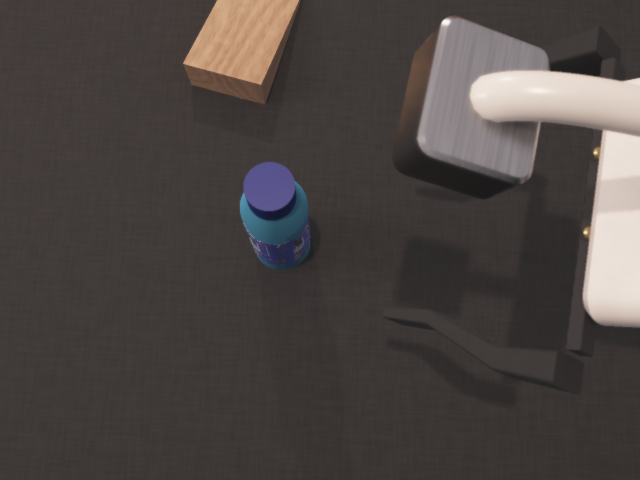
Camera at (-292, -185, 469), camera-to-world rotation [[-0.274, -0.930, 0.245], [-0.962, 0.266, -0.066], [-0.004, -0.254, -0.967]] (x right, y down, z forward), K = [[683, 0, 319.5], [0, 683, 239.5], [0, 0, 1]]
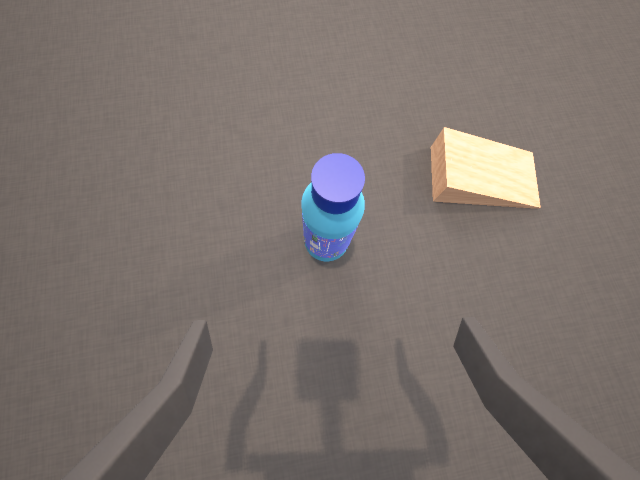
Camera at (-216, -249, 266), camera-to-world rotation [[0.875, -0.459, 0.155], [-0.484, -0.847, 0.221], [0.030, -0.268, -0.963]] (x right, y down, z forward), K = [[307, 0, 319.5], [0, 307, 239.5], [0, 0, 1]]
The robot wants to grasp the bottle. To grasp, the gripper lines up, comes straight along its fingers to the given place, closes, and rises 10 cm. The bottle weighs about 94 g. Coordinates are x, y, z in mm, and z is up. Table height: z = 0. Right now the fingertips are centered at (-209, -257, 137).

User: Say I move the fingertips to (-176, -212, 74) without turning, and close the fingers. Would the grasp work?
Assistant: No.

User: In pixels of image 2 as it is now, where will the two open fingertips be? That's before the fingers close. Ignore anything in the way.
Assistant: (259, 243) and (413, 242)

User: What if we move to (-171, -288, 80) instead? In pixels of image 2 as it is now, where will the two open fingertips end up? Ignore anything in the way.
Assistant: (323, 348) and (495, 346)

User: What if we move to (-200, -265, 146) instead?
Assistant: (232, 343) and (499, 339)

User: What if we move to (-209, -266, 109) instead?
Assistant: (235, 351) and (442, 348)

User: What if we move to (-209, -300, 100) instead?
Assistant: (270, 416) and (474, 411)
